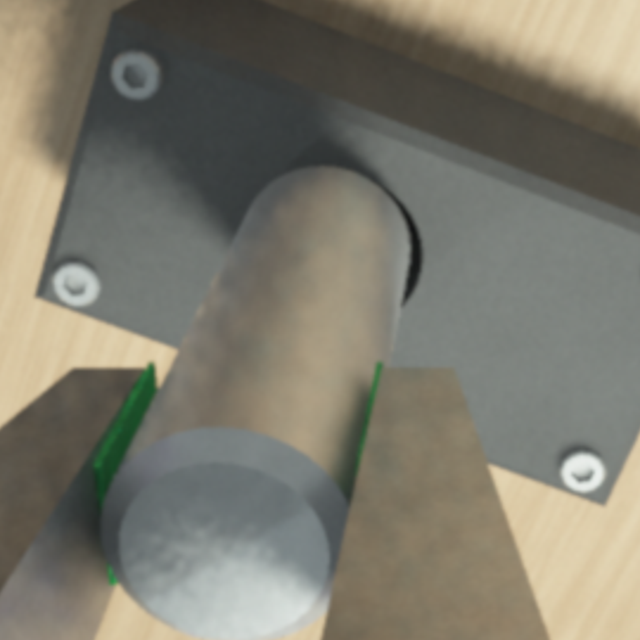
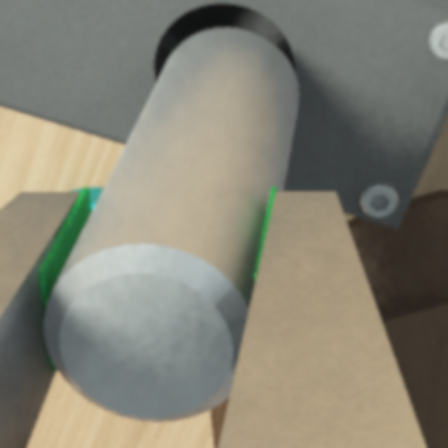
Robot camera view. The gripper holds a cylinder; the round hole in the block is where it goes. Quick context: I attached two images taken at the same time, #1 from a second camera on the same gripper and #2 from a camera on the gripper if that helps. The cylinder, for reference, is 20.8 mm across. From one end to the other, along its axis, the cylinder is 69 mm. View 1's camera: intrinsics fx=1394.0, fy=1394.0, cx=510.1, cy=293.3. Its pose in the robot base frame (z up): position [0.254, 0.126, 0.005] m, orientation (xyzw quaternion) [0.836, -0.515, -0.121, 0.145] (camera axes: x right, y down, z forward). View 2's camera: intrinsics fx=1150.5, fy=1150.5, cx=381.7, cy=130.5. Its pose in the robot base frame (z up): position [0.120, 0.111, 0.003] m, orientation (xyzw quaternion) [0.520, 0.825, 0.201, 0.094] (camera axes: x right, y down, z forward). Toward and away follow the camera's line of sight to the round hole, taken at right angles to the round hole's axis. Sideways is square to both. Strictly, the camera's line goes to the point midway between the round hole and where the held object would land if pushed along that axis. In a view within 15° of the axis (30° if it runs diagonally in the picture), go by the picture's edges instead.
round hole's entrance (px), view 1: (339, 252)
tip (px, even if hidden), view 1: (327, 240)
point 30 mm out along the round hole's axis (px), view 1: (292, 348)
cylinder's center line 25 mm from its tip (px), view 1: (300, 324)
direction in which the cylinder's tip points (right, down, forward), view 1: [0.00, -0.40, 0.92]
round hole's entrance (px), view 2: (224, 69)
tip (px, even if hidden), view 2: (231, 88)
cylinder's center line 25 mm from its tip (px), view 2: (208, 158)
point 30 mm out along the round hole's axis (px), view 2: (208, 158)
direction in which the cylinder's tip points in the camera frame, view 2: [0.00, -0.40, 0.92]
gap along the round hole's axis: 2 mm
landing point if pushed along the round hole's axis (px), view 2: (232, 83)
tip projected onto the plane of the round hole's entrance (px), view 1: (330, 235)
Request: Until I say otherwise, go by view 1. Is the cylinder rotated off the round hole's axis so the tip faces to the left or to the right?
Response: left
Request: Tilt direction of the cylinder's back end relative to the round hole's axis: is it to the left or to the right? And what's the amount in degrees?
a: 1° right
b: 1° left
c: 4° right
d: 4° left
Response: c
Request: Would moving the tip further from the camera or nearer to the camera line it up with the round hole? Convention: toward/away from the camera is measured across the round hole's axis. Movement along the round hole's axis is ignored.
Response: further
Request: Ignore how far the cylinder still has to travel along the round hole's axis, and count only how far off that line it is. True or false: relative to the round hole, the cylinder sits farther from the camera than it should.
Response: False
